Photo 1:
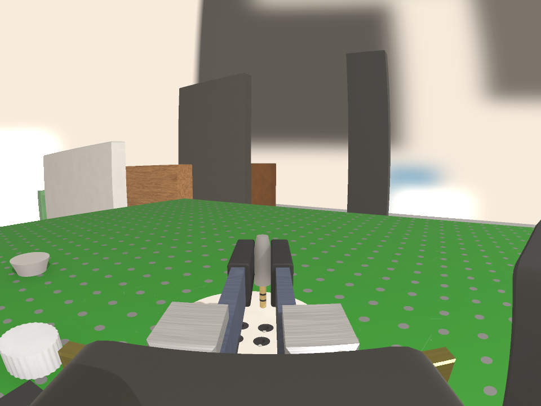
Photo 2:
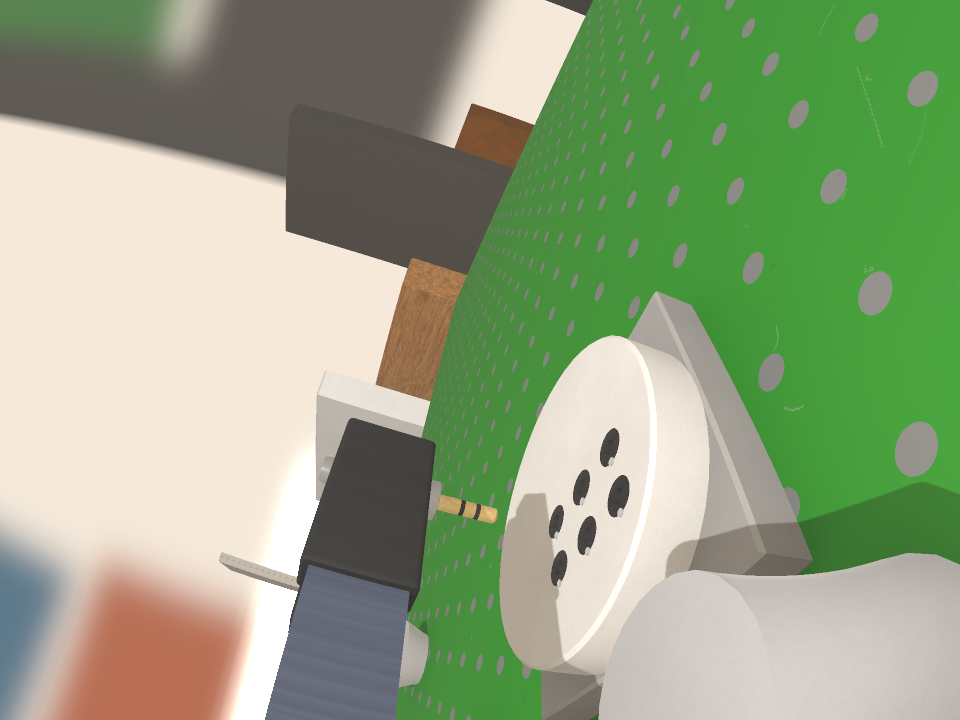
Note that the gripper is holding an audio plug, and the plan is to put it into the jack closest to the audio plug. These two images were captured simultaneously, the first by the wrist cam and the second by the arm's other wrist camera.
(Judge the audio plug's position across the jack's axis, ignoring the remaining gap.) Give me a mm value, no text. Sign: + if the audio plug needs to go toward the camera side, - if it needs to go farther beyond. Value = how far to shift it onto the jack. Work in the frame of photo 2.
-2
